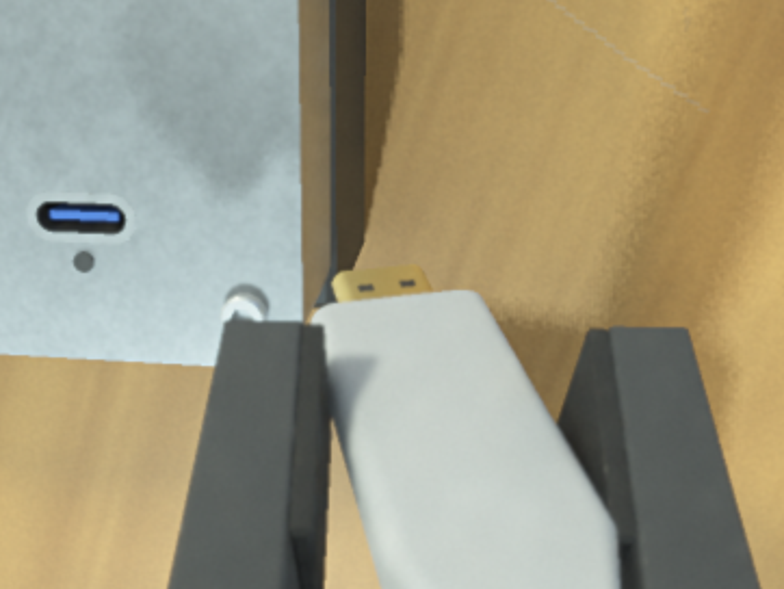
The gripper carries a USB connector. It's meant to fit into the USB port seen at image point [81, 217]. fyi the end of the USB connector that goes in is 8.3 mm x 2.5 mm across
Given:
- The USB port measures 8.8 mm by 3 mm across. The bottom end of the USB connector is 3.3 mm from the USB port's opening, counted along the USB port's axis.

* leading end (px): (377, 278)
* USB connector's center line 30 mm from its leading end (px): (481, 519)
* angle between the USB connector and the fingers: 27 degrees
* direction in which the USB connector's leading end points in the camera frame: [-0.21, -0.50, 0.84]
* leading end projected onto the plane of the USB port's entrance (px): (381, 266)
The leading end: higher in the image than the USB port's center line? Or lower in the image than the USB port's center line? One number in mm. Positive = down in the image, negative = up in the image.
3.7
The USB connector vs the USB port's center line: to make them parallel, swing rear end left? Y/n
yes
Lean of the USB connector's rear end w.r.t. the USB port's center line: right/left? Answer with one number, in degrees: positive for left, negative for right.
-19
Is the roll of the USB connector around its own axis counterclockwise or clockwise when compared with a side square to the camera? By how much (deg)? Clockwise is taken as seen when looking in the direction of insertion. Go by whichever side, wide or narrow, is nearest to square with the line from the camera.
clockwise, 21 degrees
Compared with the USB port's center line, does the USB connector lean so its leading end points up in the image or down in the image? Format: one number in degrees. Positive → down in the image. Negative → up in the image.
-12
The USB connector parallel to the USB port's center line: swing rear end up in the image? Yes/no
yes
